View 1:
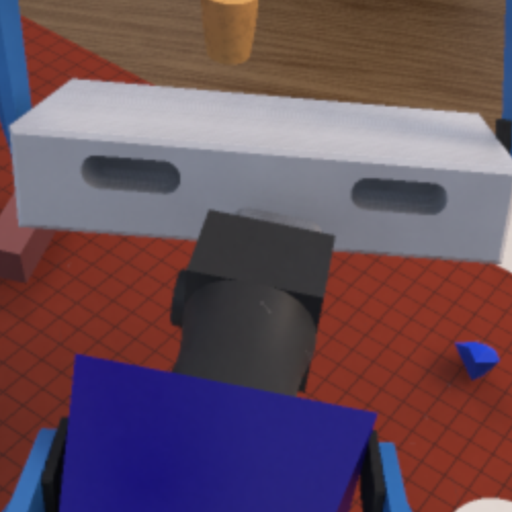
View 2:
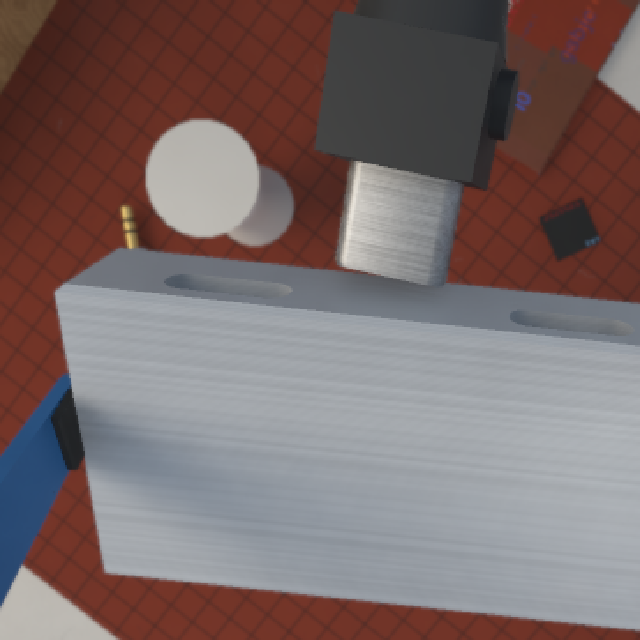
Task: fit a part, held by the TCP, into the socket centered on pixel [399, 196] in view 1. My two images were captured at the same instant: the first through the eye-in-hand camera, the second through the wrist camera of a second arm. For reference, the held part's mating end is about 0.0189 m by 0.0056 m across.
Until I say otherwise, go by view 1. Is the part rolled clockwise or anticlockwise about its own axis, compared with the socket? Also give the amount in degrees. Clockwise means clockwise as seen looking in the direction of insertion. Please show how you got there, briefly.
Across its leading end, its midline runs from (235, 216) to (319, 233)
Matched to the socket, that would run from (235, 219) to (320, 230)
So it's rolled about 5° clockwise
Answer: clockwise, 5 degrees

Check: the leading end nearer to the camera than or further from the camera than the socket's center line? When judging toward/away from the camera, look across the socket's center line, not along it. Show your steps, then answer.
View 1: leading end at (277, 225), socket at (399, 196)
View 2: leading end at (389, 275), socket at (228, 285)
Let g be the gap along the axis, d the offset away from view 1's camera, and s the offset to the right in view 1
s ≈ -25.4 mm
In view 1 it looks -2.1 mm out along the axis: 0.28 g + 0.93 d + 0.22 s = -2.1
In view 2 it looks 1.2 mm out along the axis: 0.94 g + 0.35 d + 0.07 s = 1.2
Solving: g = 2.0 mm, d = 3.1 mm
Answer: further

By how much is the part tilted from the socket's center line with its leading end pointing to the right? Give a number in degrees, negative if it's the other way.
8

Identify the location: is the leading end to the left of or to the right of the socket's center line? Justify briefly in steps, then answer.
Leading end at (277, 225), socket at (399, 196)
Gap along the axis ≈ 1.9 mm
Pushed straight in, it lands at (278, 222)
Its miss has a component of 122.7 px to the left
Scale that way ≈ 4.83 px/mm
Offset = 122.7 / 4.83 = 25.4 mm
Answer: left

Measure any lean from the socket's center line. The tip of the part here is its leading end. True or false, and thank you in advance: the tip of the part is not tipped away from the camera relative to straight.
True

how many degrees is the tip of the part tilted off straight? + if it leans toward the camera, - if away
+14°

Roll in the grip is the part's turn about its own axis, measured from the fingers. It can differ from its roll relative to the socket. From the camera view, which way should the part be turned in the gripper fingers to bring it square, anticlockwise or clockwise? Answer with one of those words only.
anticlockwise
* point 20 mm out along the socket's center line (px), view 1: (407, 226)
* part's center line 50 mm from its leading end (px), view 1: (234, 386)
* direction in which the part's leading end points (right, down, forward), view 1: [0.11, -0.72, 0.69]
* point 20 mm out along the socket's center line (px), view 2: (219, 156)
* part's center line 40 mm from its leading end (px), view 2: (434, 18)
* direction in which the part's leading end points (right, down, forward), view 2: [-0.20, 0.95, 0.23]
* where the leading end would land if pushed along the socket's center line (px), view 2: (389, 286)
